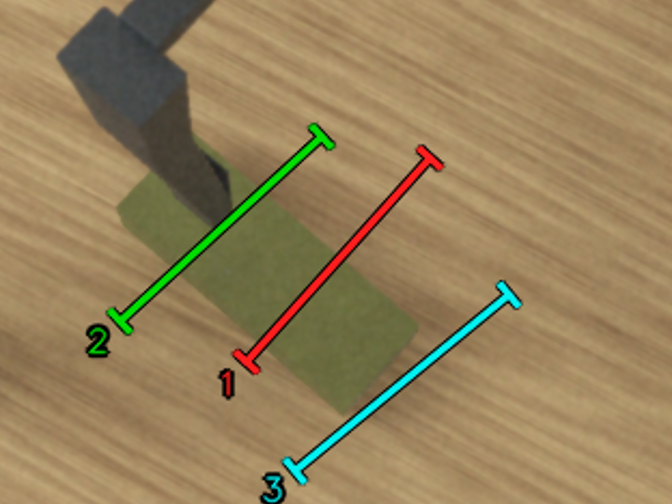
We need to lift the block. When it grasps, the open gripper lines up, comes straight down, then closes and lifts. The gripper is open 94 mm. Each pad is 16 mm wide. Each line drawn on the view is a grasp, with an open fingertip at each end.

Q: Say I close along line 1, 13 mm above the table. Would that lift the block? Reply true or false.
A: true
